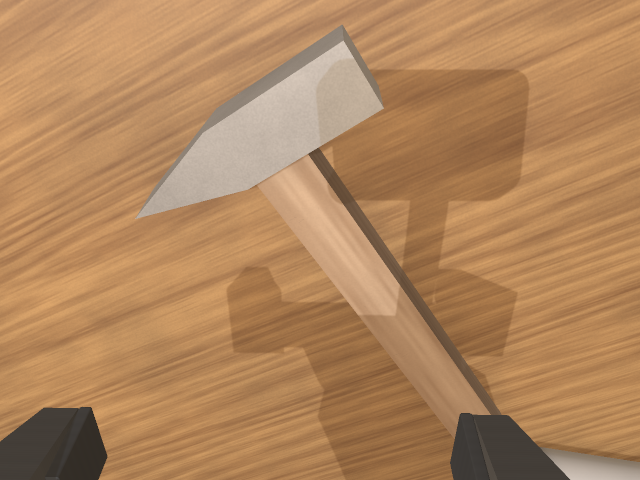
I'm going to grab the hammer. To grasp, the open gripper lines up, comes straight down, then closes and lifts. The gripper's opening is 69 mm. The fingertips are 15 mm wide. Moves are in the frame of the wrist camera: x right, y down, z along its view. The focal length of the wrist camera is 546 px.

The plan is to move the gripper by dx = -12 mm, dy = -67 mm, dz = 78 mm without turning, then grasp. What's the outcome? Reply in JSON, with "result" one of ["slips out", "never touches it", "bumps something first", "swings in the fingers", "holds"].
{"result": "holds"}

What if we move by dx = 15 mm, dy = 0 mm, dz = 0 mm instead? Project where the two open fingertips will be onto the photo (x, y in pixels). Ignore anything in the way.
(178, 431) and (533, 437)

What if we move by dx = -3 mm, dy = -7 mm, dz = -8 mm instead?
(66, 410) and (449, 417)
